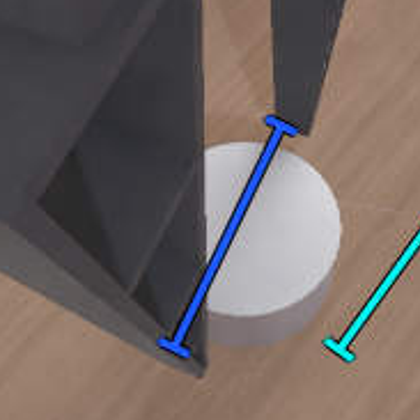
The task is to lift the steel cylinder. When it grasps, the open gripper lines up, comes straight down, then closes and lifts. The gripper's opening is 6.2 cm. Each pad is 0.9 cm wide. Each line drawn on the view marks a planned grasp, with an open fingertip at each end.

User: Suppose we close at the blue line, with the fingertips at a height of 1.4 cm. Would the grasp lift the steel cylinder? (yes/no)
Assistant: yes
